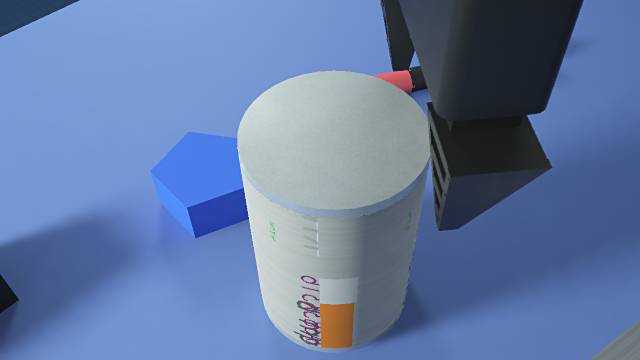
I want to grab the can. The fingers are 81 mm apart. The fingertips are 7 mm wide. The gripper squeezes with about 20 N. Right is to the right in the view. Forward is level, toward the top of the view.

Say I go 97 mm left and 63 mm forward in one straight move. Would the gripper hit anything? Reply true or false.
true
